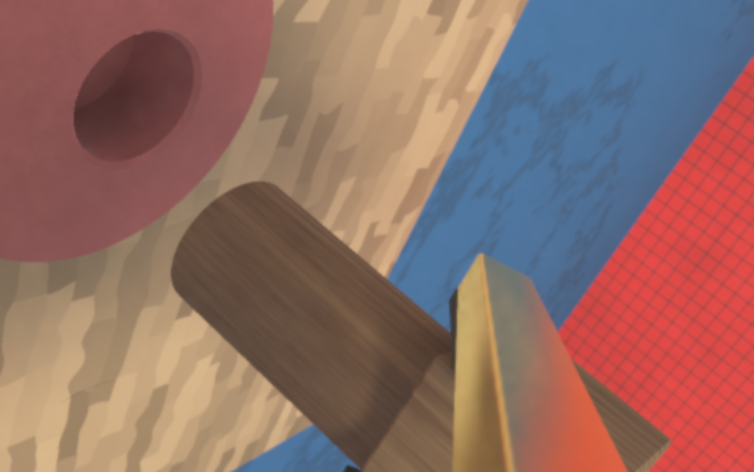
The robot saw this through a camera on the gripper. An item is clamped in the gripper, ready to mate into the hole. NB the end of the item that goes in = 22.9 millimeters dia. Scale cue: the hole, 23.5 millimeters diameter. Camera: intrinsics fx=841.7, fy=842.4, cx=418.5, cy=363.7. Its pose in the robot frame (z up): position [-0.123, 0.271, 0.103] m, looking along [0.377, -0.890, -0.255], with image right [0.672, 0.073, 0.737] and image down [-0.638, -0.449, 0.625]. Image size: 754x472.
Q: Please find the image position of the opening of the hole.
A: [140, 102]

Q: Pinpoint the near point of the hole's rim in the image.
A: [100, 65]

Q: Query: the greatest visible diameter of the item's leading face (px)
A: 147

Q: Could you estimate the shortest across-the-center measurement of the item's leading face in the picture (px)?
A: 81

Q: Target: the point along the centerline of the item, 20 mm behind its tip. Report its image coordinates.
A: [319, 322]

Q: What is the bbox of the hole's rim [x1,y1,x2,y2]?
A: [77, 35, 197, 164]

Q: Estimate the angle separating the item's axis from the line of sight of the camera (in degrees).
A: 58

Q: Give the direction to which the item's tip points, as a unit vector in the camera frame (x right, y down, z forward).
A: [-0.72, -0.63, 0.31]

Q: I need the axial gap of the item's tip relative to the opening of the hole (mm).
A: 27.7

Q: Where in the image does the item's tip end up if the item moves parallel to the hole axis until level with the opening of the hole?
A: [117, 144]

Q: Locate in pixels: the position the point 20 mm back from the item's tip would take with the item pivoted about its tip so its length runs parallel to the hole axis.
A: [322, 322]

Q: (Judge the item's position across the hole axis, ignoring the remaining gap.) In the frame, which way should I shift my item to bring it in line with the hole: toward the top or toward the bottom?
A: top

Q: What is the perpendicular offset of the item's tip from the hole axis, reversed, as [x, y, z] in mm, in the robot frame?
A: [6.2, 5.0, 0.0]

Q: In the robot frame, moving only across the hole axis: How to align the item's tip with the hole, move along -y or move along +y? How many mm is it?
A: 5.0 mm +y

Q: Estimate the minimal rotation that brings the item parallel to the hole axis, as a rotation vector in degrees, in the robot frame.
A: [3, 2, 0]

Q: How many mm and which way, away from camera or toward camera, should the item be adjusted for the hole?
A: 2.2 mm toward the camera.

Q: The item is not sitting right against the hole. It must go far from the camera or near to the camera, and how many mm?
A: Near to the camera, by 2.2 mm.

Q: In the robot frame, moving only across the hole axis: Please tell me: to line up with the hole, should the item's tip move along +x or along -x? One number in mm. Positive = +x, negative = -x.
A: 6.2

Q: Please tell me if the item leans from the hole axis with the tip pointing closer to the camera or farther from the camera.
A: Farther

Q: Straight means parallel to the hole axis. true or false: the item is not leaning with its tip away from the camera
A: false

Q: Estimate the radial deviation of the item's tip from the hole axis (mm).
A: 8.0
